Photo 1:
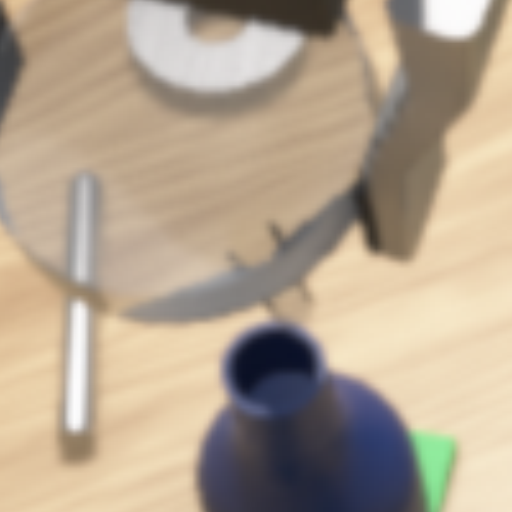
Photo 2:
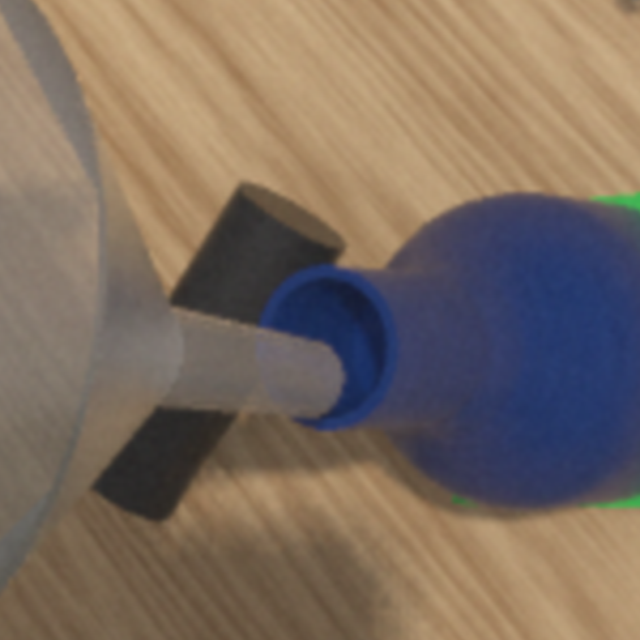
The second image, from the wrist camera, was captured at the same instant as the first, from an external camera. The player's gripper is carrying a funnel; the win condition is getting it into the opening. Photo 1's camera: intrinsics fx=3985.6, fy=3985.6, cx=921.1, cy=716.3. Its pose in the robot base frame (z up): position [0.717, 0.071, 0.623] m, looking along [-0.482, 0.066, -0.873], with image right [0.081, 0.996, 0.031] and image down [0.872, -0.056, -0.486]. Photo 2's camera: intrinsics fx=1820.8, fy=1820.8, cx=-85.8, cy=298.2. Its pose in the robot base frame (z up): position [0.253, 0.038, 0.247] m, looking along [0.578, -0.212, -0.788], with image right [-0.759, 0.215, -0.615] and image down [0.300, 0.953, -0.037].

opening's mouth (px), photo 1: x=273, y=367
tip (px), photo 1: x=292, y=306
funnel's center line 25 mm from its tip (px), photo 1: x=252, y=242
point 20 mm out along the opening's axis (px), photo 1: x=255, y=313
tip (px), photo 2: x=311, y=379
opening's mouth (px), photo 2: x=325, y=347
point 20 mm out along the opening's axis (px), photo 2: x=214, y=345
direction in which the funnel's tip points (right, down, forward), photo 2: [0.76, 0.12, 0.63]
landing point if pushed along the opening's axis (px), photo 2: x=375, y=379
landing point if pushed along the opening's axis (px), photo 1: x=302, y=339
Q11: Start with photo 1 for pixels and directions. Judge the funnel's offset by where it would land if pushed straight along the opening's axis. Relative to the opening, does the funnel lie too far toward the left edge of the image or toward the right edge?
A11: It lies too far toward the right edge.
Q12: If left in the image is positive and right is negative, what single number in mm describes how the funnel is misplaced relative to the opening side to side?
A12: -6.0 mm
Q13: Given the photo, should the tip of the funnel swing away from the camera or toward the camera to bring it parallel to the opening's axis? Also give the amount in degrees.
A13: 1° toward
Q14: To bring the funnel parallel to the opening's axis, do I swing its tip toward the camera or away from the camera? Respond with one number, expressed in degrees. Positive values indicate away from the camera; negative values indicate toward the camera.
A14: -1
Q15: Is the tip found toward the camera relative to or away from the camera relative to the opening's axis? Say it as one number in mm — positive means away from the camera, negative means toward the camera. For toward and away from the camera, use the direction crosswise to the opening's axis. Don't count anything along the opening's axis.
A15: 3.7
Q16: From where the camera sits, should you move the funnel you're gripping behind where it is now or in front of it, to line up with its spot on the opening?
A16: In front
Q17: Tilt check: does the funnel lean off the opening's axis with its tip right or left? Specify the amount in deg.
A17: 7° right
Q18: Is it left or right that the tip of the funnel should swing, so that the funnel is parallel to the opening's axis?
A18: left
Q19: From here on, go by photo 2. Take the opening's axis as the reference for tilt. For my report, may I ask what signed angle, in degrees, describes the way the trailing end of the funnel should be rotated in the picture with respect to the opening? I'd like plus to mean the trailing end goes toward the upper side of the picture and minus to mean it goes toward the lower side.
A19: -6°
